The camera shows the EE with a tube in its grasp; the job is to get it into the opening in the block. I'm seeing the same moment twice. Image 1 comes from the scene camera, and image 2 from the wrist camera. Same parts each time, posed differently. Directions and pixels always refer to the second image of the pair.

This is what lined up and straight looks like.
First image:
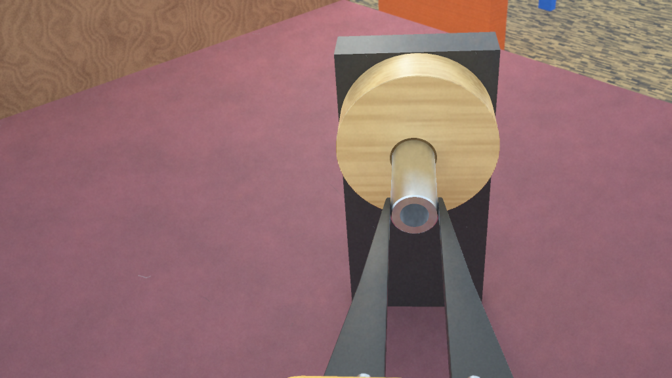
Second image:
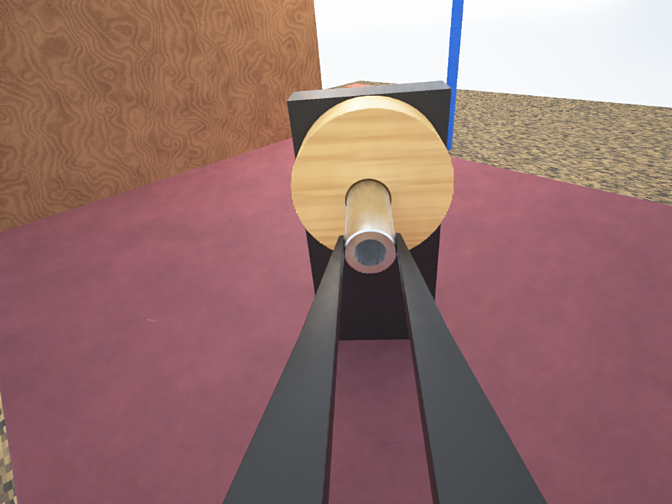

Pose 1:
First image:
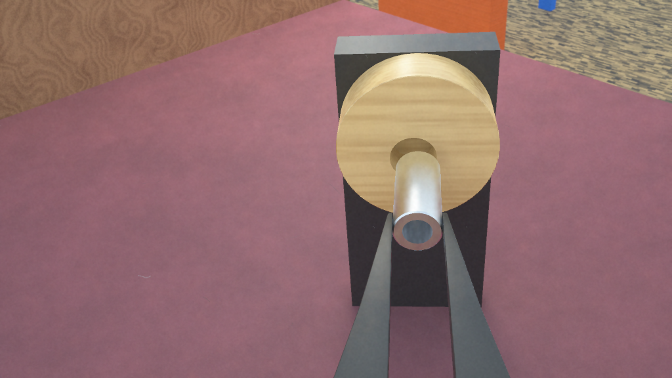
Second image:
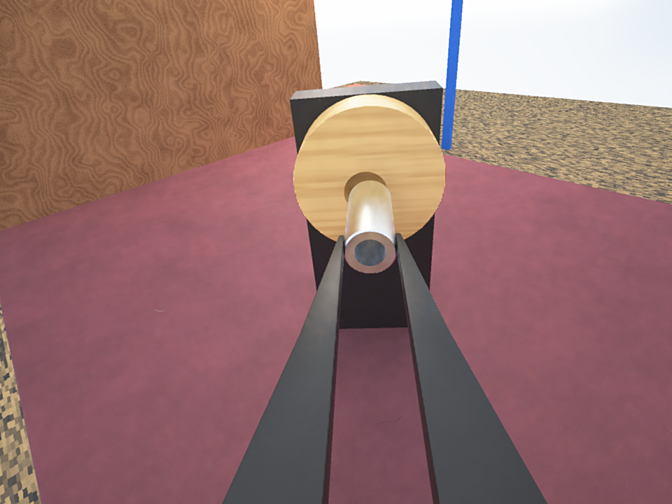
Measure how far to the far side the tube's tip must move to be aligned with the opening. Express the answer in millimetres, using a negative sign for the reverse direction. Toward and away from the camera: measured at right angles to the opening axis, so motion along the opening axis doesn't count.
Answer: 2.5
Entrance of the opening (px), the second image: [365, 192]
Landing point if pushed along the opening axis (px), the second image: [369, 188]

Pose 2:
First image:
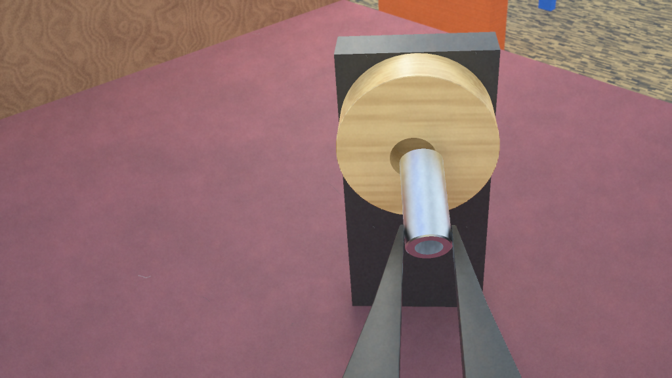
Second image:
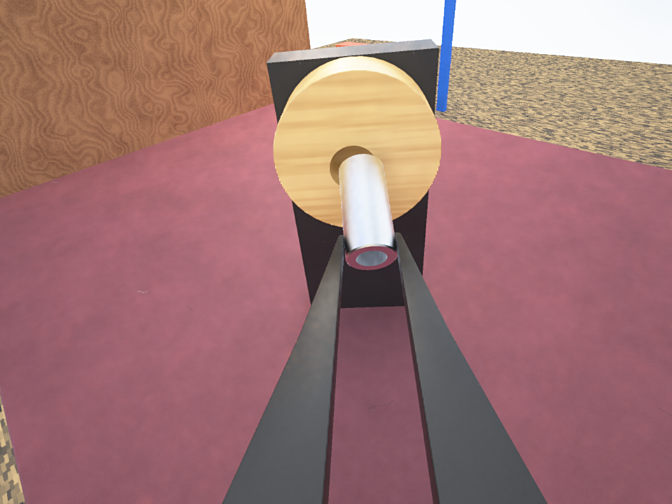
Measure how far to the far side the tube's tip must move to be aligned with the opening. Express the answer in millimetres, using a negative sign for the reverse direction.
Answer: 2.6
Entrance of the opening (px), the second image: [353, 168]
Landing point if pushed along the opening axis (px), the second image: [360, 163]

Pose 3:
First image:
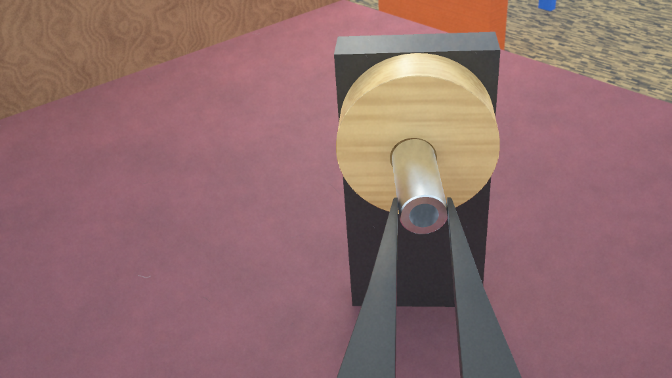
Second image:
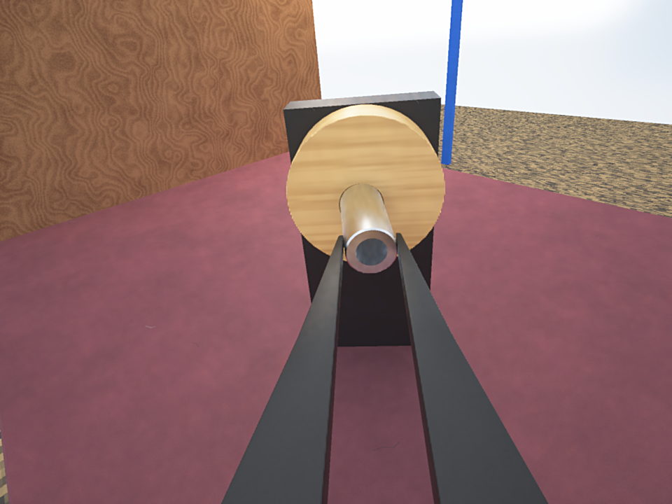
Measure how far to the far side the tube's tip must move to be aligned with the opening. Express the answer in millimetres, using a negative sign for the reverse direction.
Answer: 2.7
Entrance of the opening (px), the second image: [361, 205]
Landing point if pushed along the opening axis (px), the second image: [361, 200]
